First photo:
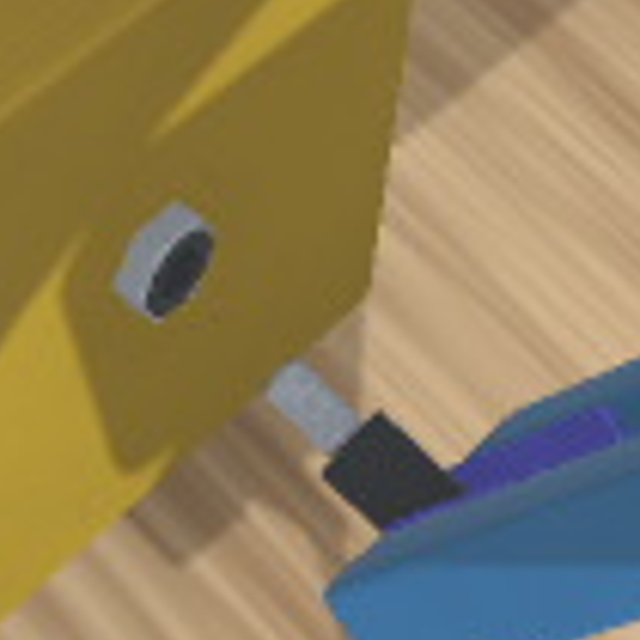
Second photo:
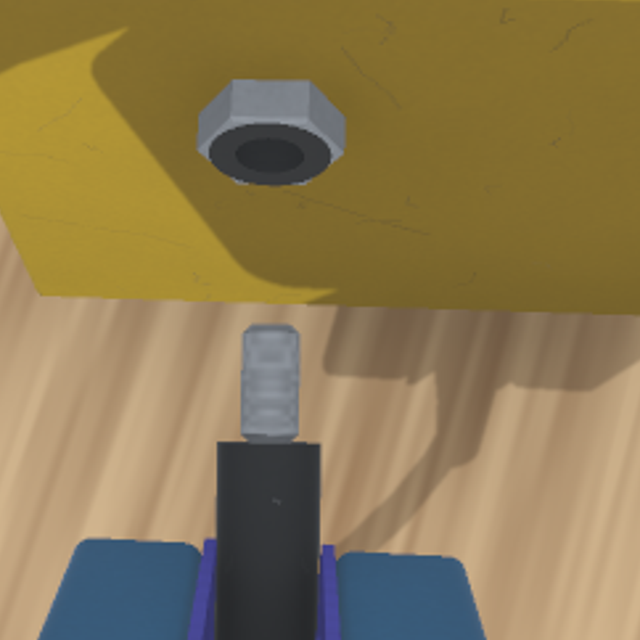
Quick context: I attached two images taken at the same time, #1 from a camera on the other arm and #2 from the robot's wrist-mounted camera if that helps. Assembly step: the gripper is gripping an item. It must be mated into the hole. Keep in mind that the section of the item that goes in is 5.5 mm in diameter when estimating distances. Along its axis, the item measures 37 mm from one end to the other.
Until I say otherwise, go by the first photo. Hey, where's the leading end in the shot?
[276, 373]

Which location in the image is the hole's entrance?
[179, 272]

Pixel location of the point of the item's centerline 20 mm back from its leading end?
[410, 499]

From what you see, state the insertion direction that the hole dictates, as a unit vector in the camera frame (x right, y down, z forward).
[-0.71, -0.53, 0.46]

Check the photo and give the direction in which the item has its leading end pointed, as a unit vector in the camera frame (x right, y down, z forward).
[-0.71, -0.68, 0.18]

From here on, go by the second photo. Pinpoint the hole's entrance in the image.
[269, 155]

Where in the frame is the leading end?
[271, 325]

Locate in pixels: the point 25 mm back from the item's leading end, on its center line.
[266, 589]

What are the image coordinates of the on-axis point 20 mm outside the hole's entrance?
[258, 364]

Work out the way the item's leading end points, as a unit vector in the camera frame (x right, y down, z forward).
[0.01, -0.99, -0.10]

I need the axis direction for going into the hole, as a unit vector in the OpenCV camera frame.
[0.06, -0.98, 0.21]

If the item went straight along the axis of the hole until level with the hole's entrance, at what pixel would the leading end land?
[278, 191]

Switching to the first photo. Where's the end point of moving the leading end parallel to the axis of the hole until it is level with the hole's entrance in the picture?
[180, 310]

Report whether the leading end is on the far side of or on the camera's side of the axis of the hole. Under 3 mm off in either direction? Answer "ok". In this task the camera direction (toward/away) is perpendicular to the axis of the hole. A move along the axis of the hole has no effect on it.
far side

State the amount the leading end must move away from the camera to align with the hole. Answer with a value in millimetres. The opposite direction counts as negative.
-6

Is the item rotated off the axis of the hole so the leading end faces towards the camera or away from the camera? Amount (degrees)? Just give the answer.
towards, 16 degrees

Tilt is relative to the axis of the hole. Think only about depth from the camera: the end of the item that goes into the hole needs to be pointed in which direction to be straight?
Away from the camera

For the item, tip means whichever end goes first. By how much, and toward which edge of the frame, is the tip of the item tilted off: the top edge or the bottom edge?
10° toward the top edge

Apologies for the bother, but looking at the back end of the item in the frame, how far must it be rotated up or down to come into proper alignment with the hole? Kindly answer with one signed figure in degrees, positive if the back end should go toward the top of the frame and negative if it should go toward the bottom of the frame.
+10°

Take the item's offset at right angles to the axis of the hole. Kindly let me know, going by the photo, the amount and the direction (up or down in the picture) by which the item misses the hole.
Down, 3 mm

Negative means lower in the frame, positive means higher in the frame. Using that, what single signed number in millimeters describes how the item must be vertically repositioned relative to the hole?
+3 mm

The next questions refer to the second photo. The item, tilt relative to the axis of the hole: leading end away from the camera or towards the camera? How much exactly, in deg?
towards, 18 degrees

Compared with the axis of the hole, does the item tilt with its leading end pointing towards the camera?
yes

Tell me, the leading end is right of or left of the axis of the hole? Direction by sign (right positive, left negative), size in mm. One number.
1

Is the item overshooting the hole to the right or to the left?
right
